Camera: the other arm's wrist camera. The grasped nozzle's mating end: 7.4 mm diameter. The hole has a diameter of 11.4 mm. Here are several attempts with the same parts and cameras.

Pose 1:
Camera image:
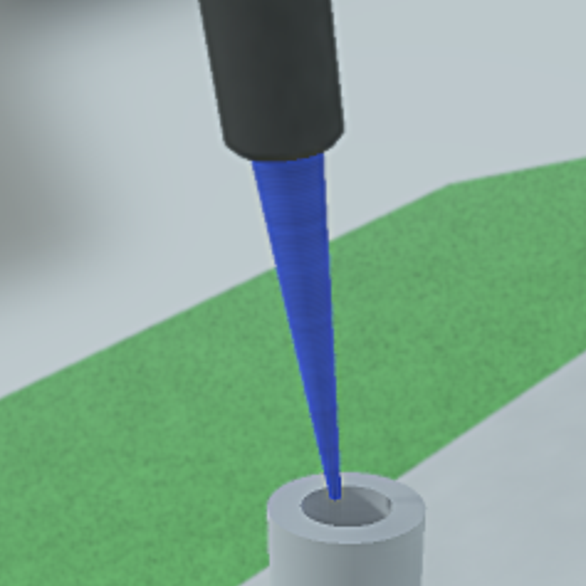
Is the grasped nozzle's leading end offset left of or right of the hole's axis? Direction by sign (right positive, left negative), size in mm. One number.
-1.4
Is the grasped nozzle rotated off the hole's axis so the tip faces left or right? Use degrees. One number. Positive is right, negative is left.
7
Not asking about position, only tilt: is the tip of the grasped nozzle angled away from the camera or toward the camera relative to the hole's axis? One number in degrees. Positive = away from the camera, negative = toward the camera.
8
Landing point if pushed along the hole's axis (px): (335, 500)

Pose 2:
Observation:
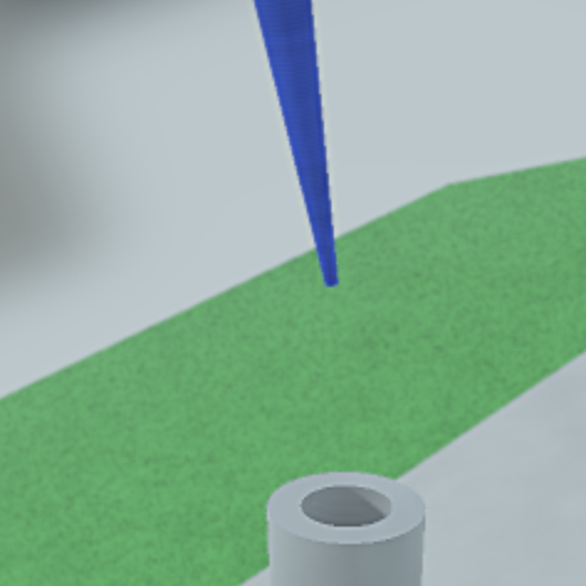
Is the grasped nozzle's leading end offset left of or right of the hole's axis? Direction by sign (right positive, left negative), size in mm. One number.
-1.9
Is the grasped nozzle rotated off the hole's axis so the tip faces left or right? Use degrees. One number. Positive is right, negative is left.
10
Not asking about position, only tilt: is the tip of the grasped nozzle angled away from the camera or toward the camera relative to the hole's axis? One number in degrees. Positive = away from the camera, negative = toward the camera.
6
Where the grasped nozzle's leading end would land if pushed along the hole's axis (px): (331, 505)

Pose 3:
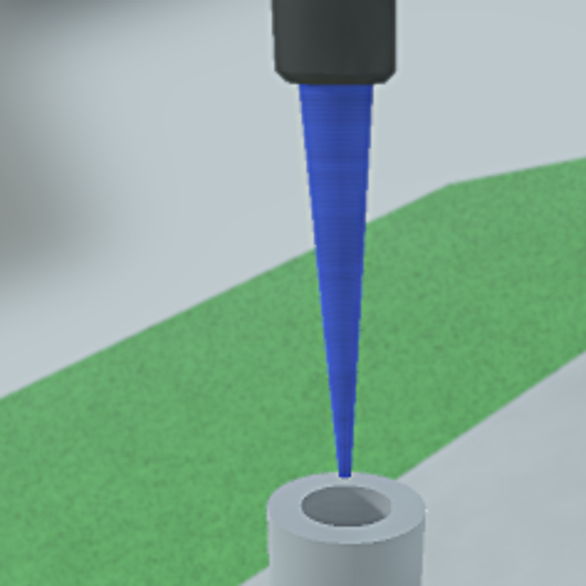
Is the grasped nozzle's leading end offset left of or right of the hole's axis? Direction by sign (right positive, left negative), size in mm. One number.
-0.3
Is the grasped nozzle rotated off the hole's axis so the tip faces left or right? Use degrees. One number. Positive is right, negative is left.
2
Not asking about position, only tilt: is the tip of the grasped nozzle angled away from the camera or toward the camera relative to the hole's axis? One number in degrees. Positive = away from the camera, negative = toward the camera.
-2
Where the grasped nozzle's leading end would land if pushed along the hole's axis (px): (344, 516)

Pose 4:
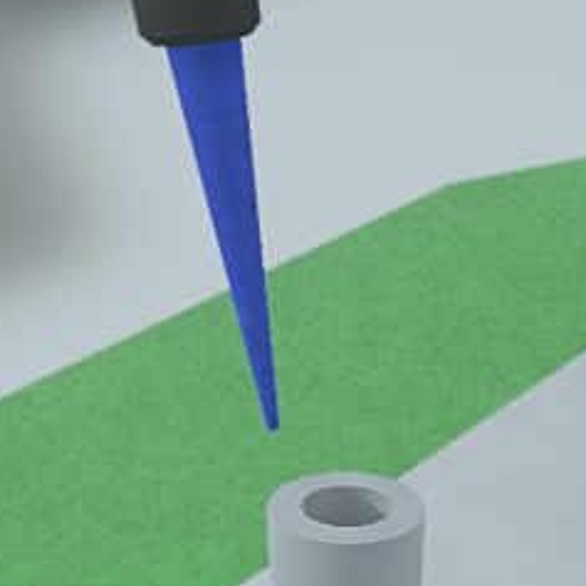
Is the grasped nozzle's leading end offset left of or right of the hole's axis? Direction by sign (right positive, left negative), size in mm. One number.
-8.8
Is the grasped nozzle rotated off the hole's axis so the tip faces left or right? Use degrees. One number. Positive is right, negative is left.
8
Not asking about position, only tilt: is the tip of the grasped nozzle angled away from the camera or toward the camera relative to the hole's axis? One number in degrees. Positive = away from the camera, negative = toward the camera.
3
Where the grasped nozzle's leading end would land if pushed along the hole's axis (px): (275, 495)

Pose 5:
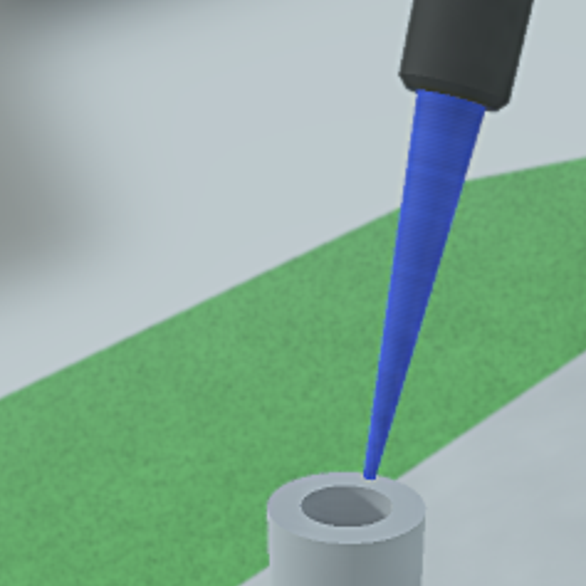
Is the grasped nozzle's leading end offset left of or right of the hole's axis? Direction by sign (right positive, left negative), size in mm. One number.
2.6
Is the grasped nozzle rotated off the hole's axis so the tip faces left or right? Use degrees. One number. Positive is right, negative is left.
-11
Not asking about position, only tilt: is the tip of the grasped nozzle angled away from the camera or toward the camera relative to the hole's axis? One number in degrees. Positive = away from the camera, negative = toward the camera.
-10
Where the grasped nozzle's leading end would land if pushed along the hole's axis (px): (368, 516)

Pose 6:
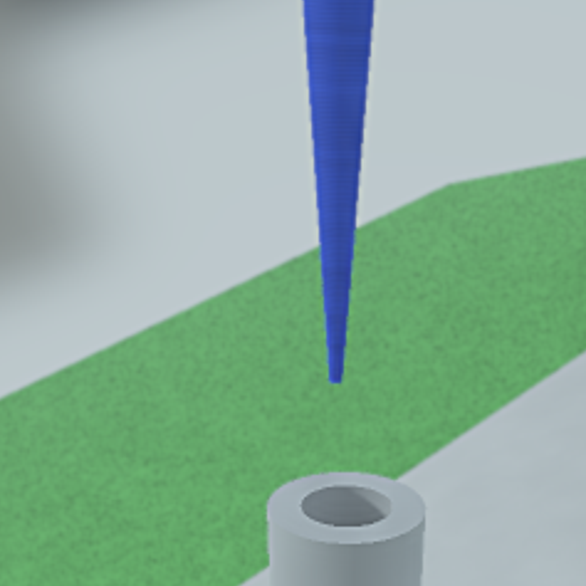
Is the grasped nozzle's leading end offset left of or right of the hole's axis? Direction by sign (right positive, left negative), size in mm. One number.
-1.4
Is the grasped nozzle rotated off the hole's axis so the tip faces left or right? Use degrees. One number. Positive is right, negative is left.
0
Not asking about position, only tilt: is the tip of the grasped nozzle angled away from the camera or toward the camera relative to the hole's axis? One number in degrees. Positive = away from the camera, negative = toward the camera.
0
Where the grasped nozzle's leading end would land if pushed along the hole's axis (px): (335, 510)

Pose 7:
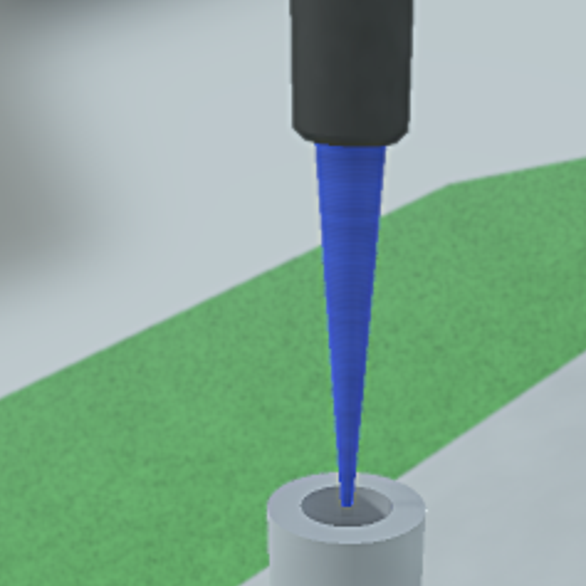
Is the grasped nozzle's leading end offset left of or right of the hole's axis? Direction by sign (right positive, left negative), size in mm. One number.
0.0
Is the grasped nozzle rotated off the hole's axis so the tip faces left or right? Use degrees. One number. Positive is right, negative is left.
0
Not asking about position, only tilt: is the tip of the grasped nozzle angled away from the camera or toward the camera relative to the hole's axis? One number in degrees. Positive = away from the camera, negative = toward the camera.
0
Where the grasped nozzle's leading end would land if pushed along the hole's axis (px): (346, 505)

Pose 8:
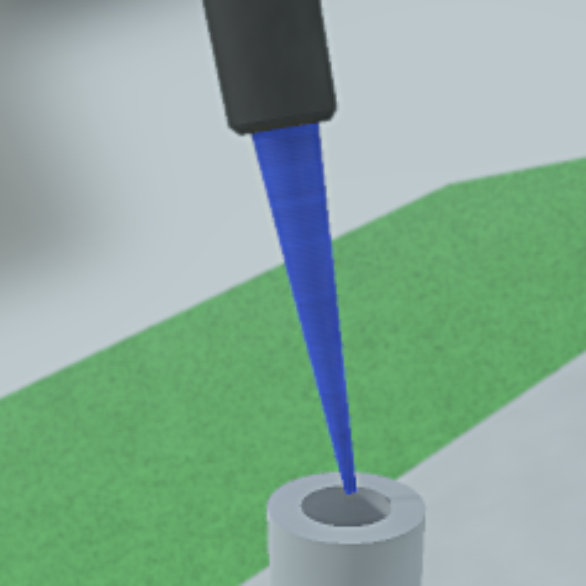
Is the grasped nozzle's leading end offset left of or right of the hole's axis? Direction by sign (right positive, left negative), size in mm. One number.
0.5
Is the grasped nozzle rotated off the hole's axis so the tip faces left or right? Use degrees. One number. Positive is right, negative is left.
10
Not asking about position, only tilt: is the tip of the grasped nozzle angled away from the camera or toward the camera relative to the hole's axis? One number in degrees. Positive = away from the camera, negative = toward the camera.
-7
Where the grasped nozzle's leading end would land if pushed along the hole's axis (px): (350, 500)
